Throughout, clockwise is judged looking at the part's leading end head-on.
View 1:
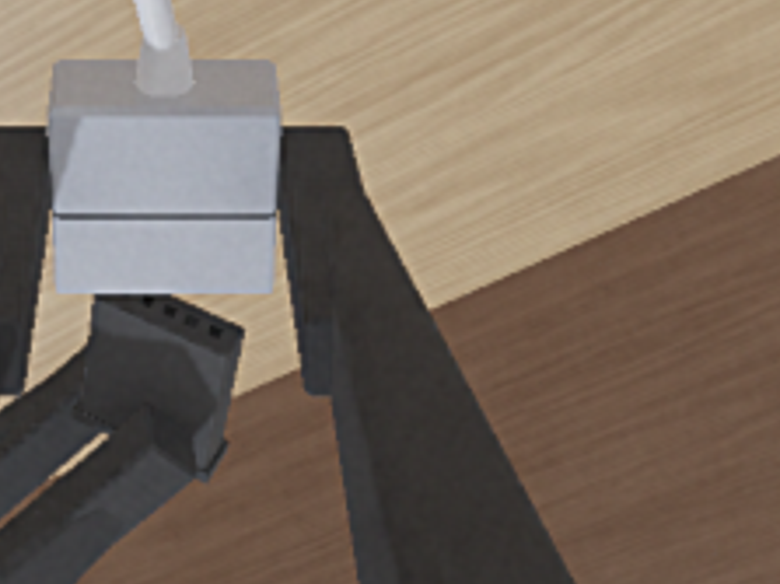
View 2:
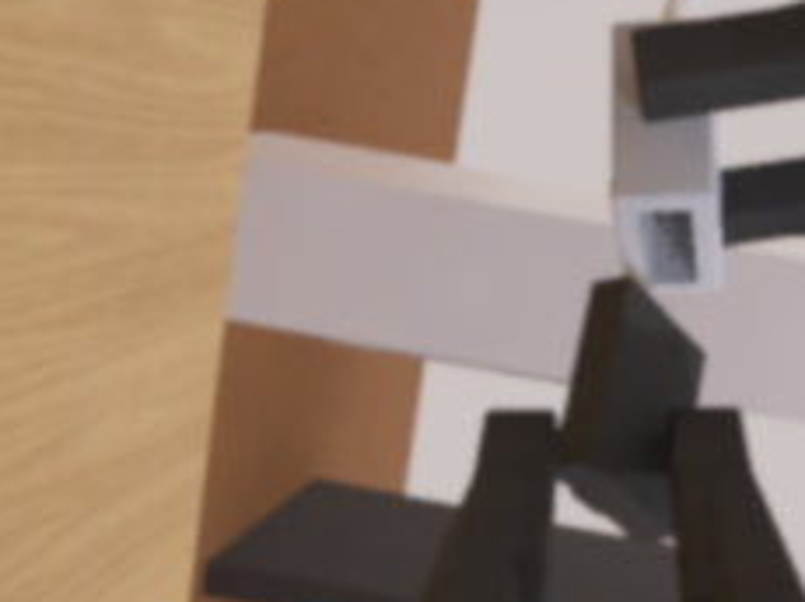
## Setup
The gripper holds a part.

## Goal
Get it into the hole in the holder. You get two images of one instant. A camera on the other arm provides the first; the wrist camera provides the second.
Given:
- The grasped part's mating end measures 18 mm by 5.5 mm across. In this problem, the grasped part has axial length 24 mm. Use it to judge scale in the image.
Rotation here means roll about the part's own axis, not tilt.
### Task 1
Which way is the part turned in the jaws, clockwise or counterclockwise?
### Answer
Clockwise

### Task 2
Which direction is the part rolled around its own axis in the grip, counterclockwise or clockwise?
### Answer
Clockwise
